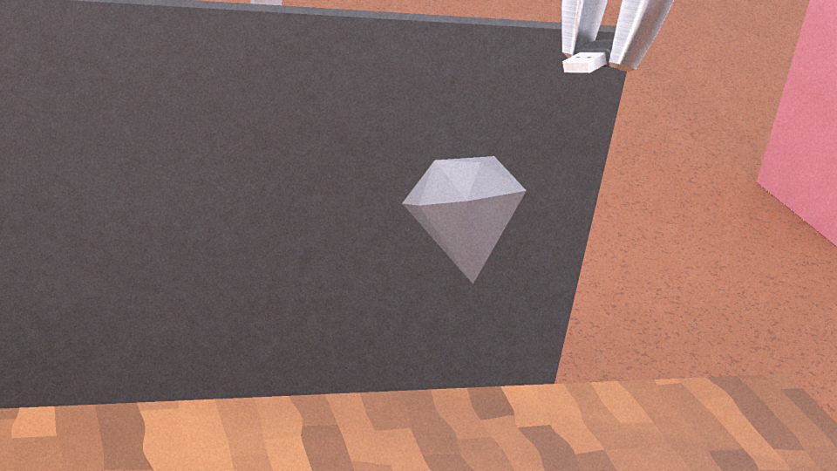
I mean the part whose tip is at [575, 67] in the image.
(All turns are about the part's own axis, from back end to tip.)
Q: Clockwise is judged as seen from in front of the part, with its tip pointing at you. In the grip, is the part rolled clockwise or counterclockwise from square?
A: Counterclockwise
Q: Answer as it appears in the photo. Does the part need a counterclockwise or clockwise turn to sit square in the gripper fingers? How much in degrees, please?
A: Clockwise, 8°
